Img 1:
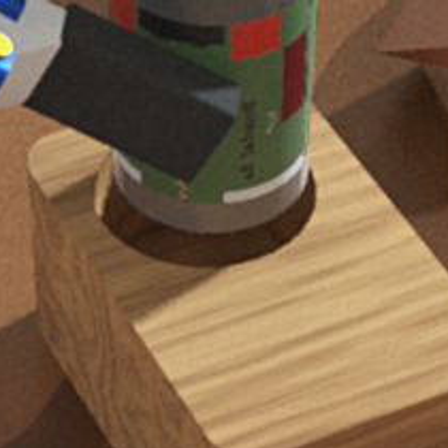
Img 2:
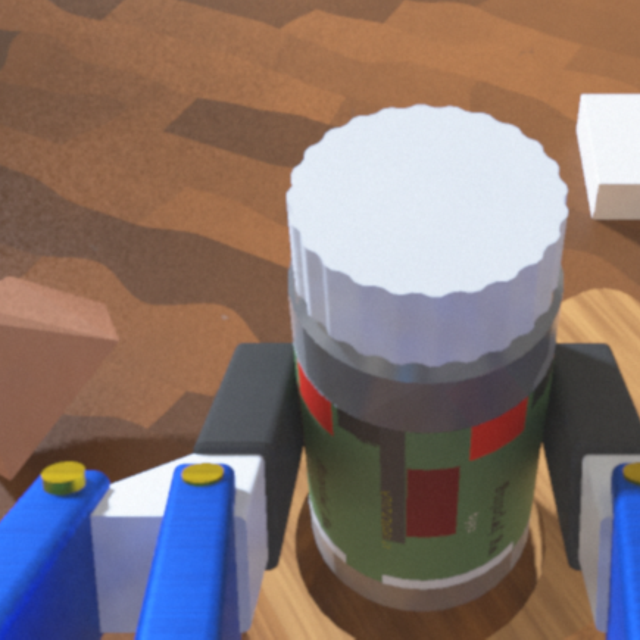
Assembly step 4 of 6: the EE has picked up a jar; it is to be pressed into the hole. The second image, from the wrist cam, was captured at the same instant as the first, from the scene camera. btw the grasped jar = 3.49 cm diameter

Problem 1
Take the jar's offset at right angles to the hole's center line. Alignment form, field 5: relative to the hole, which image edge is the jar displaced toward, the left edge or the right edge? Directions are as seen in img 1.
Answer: Right edge
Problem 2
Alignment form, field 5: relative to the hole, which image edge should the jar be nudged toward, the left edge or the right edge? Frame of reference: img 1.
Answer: Left edge
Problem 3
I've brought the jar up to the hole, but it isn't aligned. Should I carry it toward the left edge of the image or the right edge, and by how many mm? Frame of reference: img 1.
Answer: The left edge, 1.0 mm
